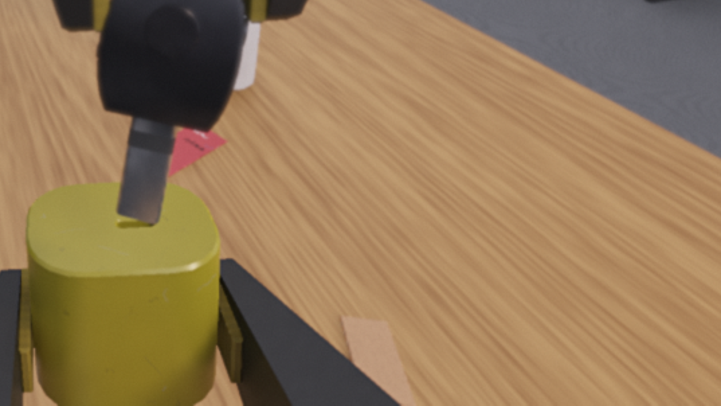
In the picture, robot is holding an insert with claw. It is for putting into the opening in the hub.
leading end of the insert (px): [137, 216]
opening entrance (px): [135, 222]
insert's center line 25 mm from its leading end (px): [174, 16]
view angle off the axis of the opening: 54 deg
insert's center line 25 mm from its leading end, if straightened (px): [134, 15]
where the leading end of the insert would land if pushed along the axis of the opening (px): [138, 293]
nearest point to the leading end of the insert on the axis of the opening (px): [134, 155]
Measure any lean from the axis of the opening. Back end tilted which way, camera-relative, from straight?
Away from the camera.
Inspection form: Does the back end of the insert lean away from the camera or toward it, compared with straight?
The back end leans 2° away from the camera.
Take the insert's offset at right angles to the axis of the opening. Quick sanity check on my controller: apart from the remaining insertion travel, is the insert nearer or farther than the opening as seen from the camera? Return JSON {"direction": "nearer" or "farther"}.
{"direction": "nearer"}
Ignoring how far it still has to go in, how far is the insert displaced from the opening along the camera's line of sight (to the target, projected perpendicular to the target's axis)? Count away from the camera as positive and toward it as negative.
-14.0 mm
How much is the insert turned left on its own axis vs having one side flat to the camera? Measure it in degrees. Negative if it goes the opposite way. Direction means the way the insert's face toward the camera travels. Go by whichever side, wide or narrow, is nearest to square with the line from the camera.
0
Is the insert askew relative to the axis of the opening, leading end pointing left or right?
left
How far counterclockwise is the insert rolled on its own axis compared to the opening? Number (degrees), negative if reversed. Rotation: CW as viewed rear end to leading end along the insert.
-15
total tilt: 10 deg
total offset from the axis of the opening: 14.0 mm
